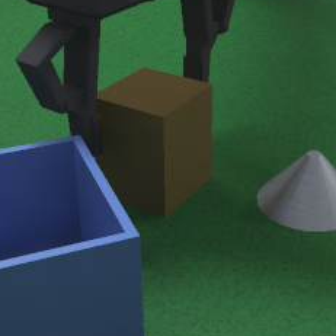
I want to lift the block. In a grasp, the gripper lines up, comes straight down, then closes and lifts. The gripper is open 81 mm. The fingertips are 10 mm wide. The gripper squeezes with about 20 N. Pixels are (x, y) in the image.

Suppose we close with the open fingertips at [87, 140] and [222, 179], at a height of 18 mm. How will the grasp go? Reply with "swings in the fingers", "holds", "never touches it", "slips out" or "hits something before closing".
holds
